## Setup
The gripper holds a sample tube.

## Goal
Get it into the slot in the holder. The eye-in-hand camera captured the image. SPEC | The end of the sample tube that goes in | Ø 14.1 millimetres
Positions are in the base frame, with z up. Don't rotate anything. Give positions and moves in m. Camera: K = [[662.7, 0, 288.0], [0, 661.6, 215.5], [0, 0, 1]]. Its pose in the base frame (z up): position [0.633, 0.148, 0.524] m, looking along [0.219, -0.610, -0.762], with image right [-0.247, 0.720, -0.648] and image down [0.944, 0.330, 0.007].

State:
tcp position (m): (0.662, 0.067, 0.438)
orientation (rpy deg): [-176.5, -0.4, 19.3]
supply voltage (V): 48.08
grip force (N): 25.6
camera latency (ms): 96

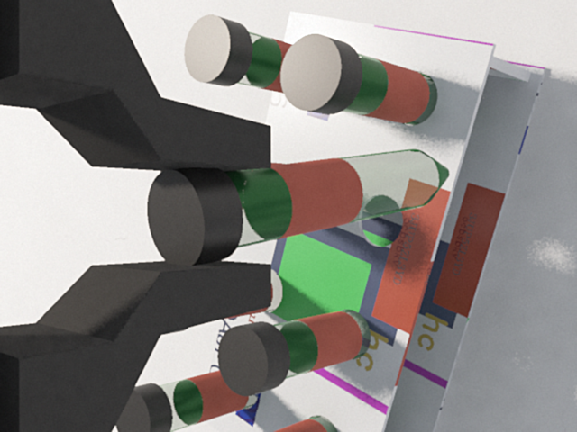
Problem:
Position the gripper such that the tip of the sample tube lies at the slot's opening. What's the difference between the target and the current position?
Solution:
(0.019, -0.018, -0.007)
